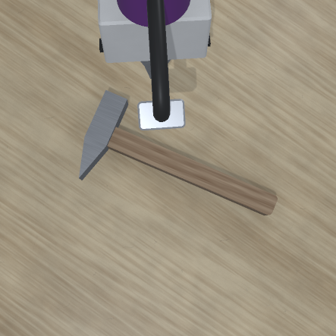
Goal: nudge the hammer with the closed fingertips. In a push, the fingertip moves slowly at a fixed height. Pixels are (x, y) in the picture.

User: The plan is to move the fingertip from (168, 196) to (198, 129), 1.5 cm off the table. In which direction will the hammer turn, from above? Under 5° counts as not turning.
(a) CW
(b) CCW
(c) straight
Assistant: b
